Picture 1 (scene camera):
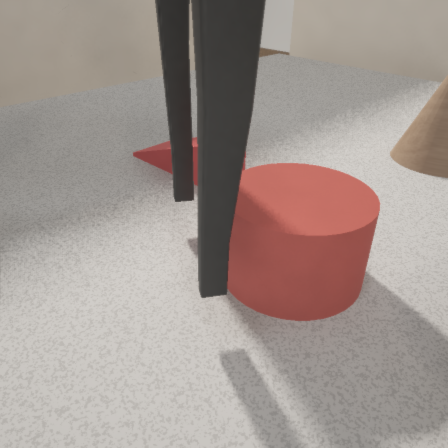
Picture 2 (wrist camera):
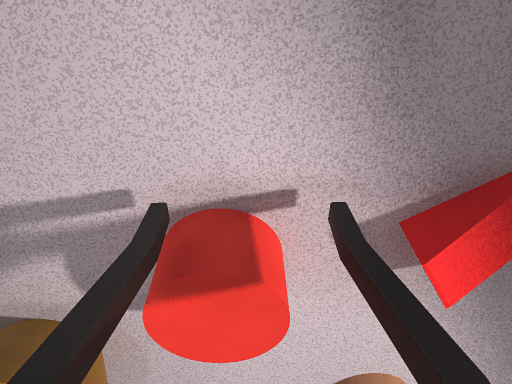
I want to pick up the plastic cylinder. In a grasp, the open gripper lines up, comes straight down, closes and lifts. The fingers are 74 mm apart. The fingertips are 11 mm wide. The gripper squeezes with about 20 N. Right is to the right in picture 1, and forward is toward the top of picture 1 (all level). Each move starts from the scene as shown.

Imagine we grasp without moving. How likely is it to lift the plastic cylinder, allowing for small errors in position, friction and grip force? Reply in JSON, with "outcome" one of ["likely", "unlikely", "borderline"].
{"outcome": "unlikely"}

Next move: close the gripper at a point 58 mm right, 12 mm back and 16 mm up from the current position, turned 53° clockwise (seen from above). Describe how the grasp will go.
It's held firmly, and lifts cleanly.

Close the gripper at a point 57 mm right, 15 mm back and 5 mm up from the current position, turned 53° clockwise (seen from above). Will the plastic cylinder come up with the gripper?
Yes

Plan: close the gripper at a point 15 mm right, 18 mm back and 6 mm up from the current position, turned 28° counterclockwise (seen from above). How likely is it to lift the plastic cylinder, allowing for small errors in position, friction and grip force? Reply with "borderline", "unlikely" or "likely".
unlikely

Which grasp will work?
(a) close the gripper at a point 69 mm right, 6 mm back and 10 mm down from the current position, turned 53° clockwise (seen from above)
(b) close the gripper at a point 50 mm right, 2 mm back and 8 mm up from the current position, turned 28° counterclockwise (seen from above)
(b)

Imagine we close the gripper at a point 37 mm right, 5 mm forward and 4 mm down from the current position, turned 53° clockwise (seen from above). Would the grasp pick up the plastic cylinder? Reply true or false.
true
